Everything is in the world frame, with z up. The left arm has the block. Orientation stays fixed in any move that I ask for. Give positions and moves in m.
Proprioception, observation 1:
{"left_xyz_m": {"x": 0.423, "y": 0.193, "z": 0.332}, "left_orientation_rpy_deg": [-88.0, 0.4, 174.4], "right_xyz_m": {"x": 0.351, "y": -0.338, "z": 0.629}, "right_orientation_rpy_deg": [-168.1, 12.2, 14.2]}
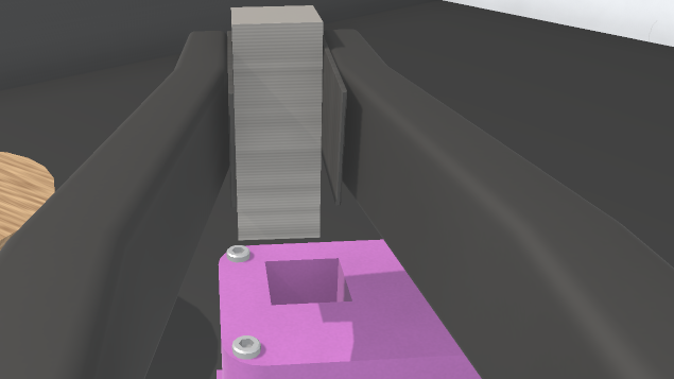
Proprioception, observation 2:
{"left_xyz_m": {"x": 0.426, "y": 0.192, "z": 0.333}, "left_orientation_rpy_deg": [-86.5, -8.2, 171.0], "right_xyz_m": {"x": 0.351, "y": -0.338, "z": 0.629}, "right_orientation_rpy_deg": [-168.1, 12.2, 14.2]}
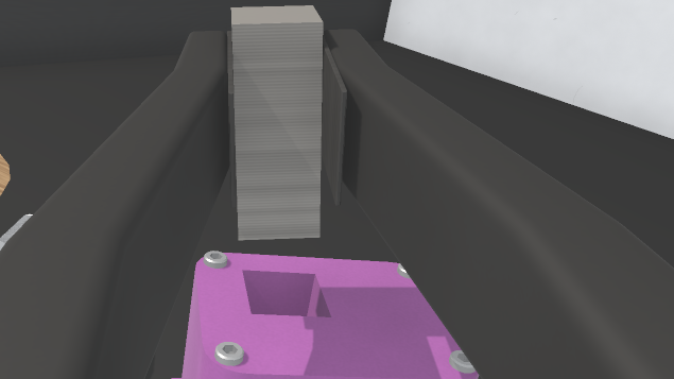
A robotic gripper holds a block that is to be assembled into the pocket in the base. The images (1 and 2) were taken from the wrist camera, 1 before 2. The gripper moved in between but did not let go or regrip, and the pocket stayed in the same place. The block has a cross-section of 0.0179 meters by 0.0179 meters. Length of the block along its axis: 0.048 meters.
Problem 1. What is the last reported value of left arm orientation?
[-86.5, -8.2, 171.0]
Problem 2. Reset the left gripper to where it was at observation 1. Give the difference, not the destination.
{"x": -0.003, "y": 0.001, "z": -0.001}
